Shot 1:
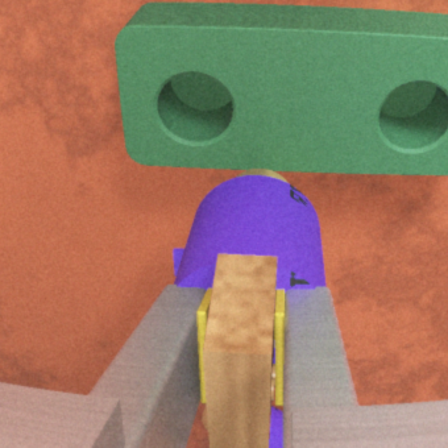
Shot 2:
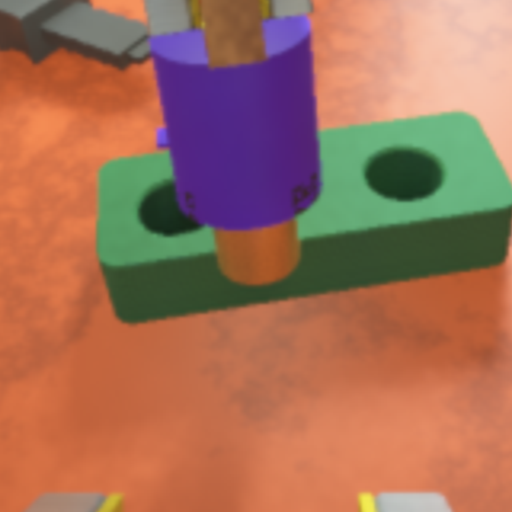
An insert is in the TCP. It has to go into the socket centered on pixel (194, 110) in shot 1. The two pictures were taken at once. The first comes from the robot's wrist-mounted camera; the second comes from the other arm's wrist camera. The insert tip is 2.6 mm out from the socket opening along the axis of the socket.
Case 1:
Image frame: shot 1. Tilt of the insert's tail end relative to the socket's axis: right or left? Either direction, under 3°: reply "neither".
neither
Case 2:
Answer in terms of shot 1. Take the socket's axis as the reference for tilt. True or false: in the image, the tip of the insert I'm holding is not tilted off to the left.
True
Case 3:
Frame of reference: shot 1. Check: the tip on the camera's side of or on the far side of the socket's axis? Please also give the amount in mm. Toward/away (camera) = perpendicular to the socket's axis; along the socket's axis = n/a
far side, 24 mm
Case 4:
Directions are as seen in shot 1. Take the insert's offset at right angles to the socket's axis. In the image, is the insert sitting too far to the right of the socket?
Yes
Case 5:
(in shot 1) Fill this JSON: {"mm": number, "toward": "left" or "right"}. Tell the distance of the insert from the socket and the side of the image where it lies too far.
{"mm": 23, "toward": "right"}
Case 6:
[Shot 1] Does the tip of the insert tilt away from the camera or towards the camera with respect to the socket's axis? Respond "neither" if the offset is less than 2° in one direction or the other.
away
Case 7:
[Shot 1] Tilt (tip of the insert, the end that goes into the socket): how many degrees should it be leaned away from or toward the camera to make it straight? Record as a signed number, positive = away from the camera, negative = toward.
-10°
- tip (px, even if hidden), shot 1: (259, 197)
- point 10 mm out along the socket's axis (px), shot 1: (188, 127)
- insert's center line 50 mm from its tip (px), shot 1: (250, 297)
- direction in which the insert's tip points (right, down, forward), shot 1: [0.00, -0.31, 0.95]
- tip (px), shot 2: (259, 260)
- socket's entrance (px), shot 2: (177, 205)
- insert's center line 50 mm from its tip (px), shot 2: (235, 76)
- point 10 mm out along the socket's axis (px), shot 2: (171, 177)
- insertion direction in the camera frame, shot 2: [0.04, 0.73, 0.69]
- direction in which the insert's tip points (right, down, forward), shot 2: [0.07, 0.83, 0.55]
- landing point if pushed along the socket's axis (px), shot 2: (260, 267)
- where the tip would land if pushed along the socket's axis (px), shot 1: (260, 192)
